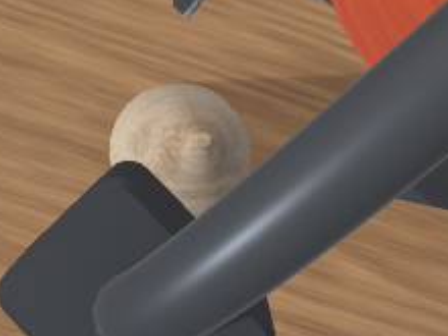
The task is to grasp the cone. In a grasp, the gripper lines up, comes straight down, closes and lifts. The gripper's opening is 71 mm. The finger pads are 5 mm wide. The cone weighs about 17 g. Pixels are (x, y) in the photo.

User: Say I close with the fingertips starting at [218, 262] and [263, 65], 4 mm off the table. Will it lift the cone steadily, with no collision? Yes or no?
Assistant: No
